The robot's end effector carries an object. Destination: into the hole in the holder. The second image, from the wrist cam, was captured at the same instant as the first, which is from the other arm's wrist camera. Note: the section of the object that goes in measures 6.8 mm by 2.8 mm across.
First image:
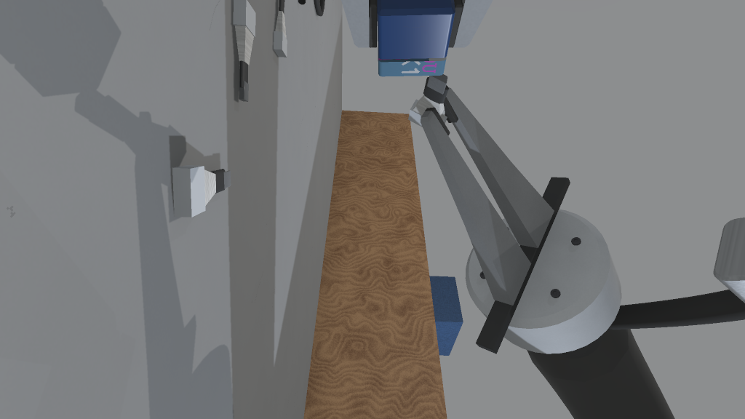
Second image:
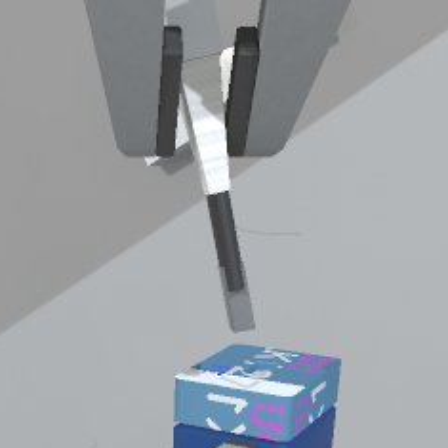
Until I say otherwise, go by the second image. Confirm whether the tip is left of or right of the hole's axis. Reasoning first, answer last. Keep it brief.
Tip at (241, 328), hole at (260, 368)
Gap along the axis ≈ 8.2 mm
Pushed straight in, it lands at (238, 389)
Its miss has a component of 20.9 px left
Scale that way ≈ 7.35 px/mm
Offset = 20.9 / 7.35 = 2.8 mm
Answer: left
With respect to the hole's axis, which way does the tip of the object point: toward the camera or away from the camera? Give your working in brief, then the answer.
If it were straight, the object would be seen about 76° from end-on
It's seen about 82° from end-on
Its rear end leans 82 - 76 = 6° away from the camera, so its tip points toward the camera
Answer: toward
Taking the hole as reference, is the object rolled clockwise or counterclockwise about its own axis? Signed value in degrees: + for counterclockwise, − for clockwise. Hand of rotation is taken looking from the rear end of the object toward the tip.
30
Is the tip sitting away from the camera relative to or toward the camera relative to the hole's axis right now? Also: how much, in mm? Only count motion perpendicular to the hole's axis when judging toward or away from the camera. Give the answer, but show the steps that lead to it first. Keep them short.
The second image: tip at (241, 328), hole at (260, 368)
The first image: tip at (439, 76), hole at (410, 56)
Let g be the gap along the axis, d the offset away from the second image's camera, and s the offset to the right in the second image
s ≈ -2.8 mm
In the second image it looks 4.9 mm out along the axis: 0.96 g + 0.27 d = 4.9
In the first image it looks 11.0 mm across the axis (right is positive): -0.96 d - 0.28 s = 11.0
Solving: g = 8.1 mm, d = -10.6 mm
Answer: 10.6 mm toward
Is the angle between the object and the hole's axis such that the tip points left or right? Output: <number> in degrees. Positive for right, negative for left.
14
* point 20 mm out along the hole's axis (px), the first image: (406, 96)
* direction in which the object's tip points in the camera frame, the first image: [-0.02, -0.16, -0.99]
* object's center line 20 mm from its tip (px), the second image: (212, 167)
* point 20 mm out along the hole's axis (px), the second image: (270, 221)
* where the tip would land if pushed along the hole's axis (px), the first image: (443, 58)
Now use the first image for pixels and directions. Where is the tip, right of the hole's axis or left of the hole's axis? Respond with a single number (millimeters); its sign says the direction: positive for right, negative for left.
11.0
